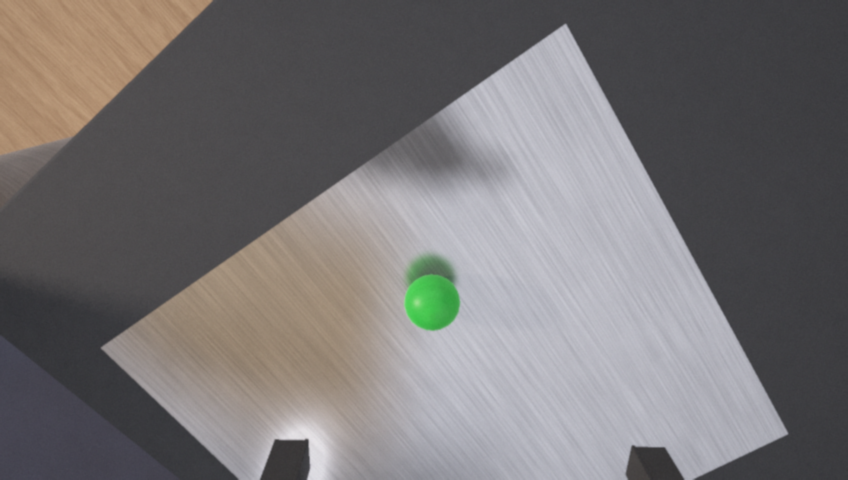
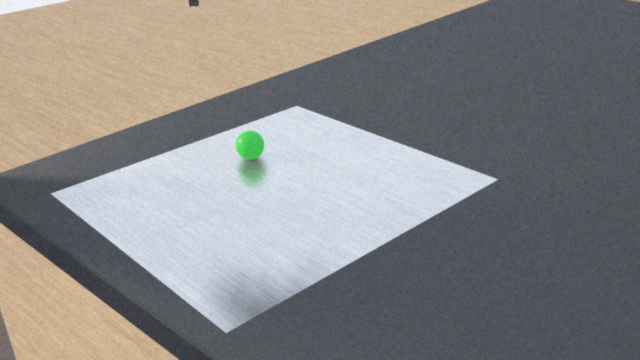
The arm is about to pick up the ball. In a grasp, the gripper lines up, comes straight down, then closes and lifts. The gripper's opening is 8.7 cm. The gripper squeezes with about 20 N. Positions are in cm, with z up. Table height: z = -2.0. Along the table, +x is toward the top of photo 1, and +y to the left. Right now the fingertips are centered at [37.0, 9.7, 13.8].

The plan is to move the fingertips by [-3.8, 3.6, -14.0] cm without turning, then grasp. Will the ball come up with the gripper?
No

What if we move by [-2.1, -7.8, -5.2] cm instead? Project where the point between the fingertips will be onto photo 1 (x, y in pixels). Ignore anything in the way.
[660, 398]

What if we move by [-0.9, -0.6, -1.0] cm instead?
[486, 455]
